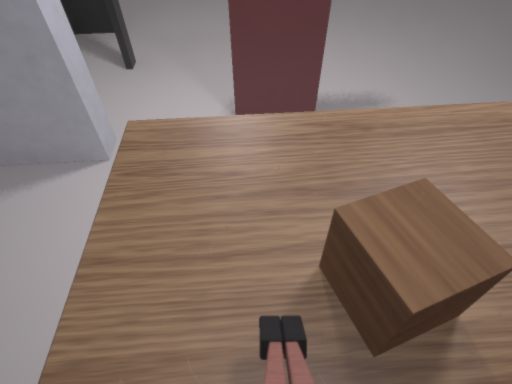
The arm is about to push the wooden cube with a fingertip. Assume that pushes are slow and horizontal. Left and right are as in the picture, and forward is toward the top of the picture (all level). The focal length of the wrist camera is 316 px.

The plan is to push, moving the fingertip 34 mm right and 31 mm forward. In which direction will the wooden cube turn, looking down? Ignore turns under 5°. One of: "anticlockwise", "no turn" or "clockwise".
clockwise
